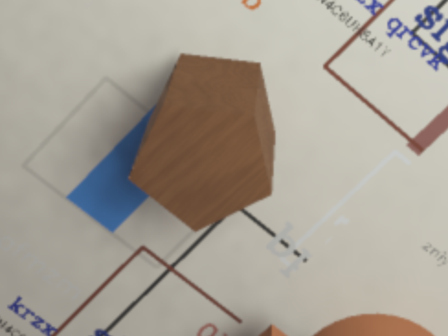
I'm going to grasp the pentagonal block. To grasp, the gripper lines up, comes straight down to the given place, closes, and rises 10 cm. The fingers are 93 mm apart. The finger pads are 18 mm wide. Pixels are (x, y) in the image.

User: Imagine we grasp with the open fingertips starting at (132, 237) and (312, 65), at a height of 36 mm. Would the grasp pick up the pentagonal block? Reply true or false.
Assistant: true
